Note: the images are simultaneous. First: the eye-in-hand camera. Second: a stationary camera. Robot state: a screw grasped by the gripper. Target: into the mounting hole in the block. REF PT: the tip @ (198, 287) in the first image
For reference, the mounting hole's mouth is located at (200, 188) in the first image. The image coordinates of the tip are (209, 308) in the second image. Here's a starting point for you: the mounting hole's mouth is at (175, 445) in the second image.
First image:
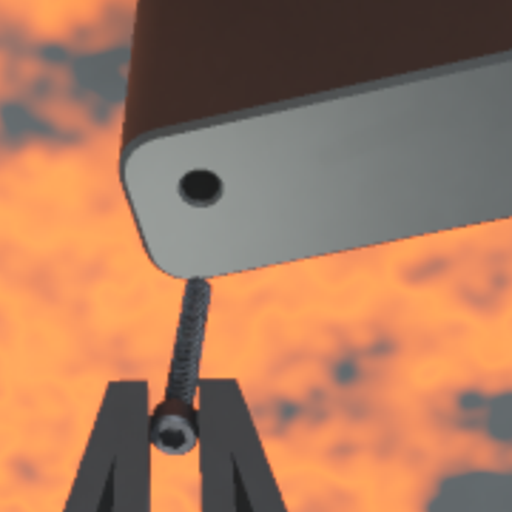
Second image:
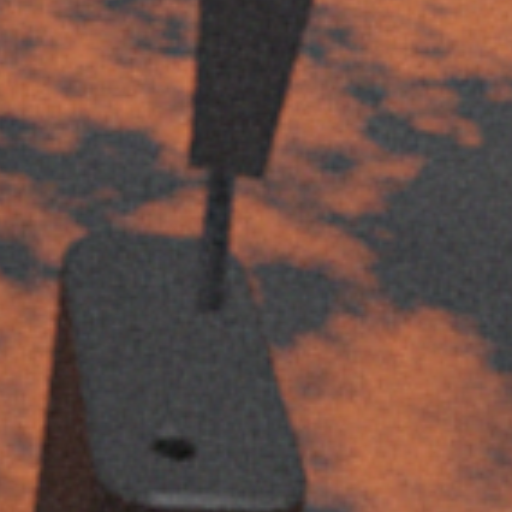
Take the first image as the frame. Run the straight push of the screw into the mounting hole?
No. Tilt the screw's back end 5° right and 2° away from the camera, pivoting on its tip. Move the screw 1 mm toward the camera. Then push it straight in.
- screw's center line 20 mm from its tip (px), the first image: (177, 410)
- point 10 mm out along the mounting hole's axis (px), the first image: (199, 239)
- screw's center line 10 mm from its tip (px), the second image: (217, 223)
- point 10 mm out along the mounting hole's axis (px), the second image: (187, 362)
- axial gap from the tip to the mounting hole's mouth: 17 mm
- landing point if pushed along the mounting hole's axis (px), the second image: (188, 447)
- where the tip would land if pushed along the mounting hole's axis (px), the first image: (200, 198)
